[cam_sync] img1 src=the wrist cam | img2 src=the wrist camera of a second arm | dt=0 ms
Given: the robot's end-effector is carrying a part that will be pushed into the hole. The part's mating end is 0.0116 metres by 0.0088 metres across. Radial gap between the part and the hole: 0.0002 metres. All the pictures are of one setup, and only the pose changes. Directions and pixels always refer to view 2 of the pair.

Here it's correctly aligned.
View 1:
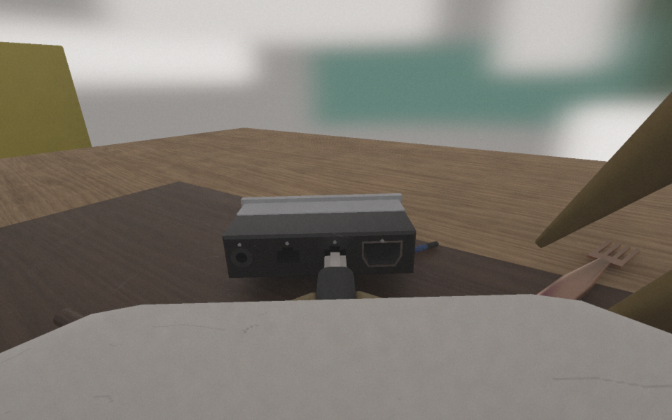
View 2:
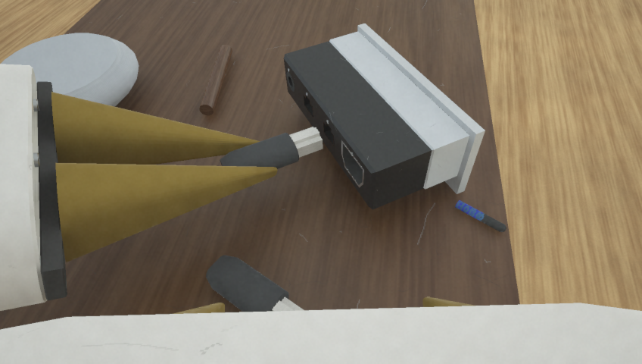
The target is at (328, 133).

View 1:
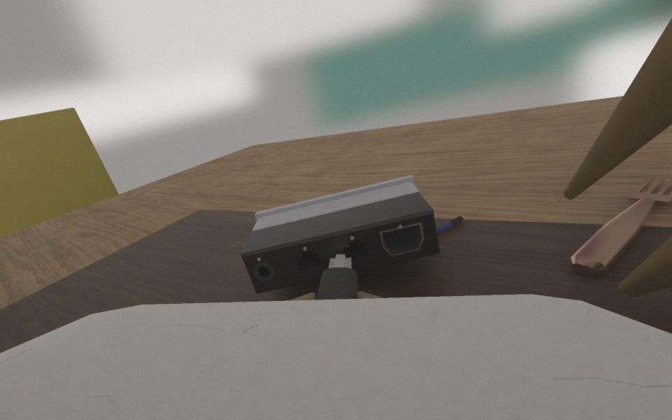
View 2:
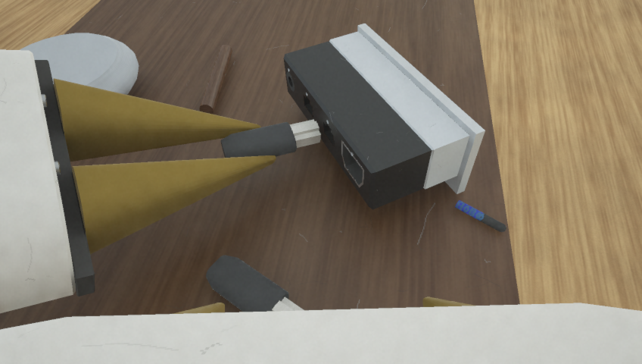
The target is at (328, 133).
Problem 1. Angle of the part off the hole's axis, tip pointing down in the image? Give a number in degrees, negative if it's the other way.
6.1

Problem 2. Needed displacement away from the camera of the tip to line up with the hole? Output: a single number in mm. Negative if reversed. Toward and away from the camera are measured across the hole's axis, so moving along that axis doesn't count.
-9.3

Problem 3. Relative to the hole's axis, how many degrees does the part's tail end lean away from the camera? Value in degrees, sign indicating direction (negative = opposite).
0.2
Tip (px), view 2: (317, 130)
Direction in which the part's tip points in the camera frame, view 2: [0.93, -0.25, 0.26]

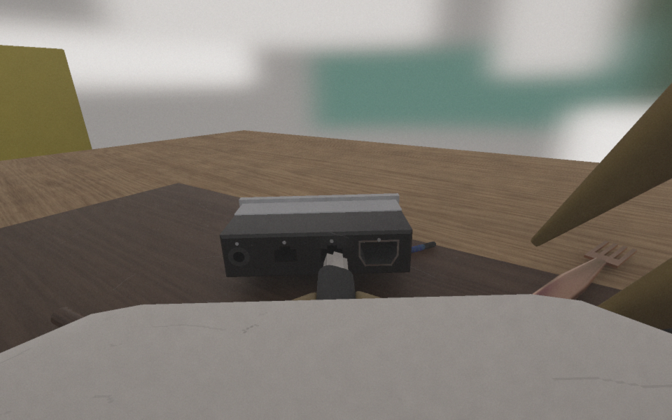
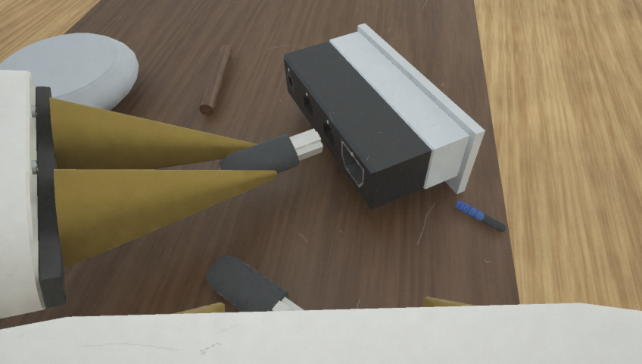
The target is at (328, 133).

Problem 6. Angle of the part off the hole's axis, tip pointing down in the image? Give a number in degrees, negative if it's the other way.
-0.4

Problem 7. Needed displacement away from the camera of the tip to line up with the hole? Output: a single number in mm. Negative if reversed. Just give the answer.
1.1

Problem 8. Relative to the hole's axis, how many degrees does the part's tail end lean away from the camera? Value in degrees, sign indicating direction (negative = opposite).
0.4
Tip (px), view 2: (318, 140)
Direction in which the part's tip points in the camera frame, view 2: [0.90, -0.35, 0.24]

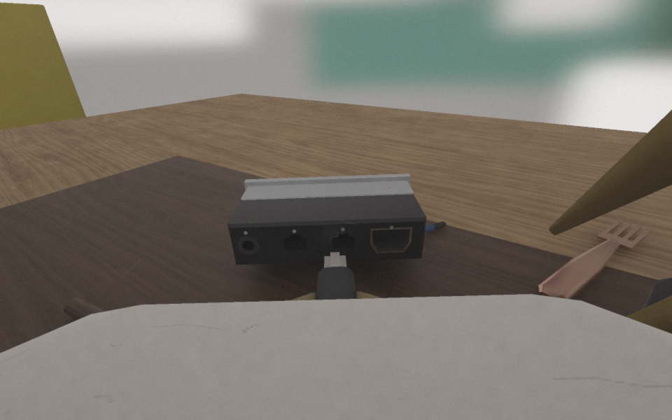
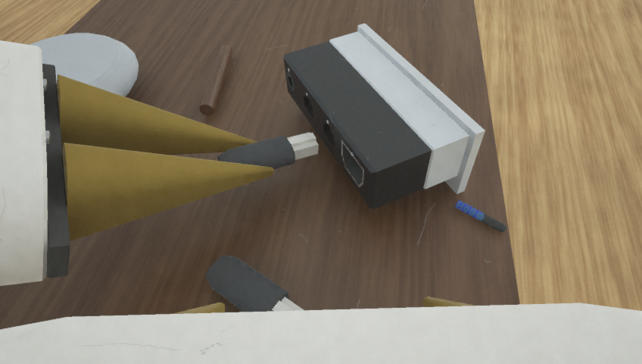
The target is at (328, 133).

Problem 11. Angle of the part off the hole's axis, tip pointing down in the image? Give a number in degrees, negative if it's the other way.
4.4

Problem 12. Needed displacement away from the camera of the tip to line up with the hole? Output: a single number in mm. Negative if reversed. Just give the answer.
-8.7

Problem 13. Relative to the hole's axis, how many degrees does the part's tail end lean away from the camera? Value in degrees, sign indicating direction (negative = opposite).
-4.6
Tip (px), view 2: (314, 142)
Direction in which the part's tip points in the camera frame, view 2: [0.90, -0.27, 0.34]

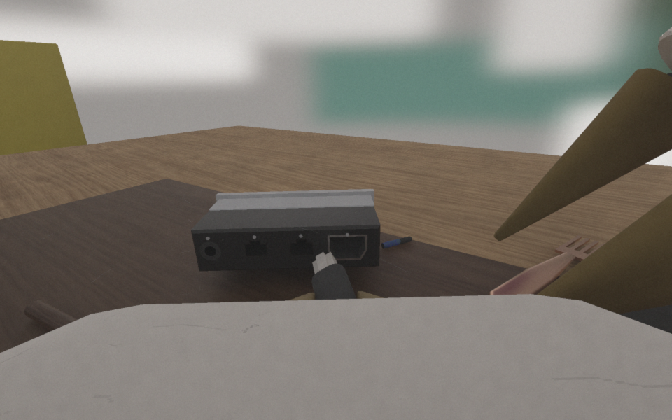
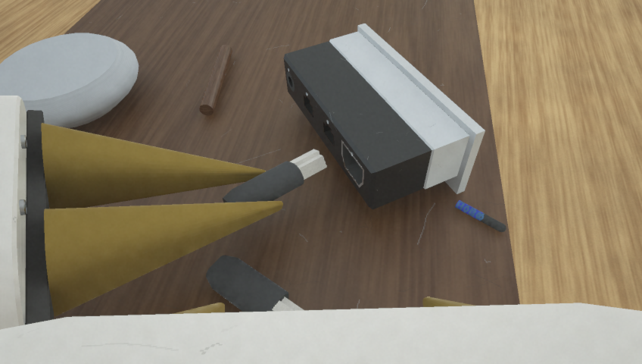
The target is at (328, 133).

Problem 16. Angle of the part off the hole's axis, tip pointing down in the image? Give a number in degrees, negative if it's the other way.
-7.0

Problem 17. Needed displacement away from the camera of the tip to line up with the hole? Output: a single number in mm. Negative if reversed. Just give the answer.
7.9

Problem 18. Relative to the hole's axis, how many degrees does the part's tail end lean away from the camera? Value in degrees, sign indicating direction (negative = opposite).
-6.7
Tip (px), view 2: (319, 159)
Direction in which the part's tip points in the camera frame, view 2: [0.82, -0.46, 0.35]
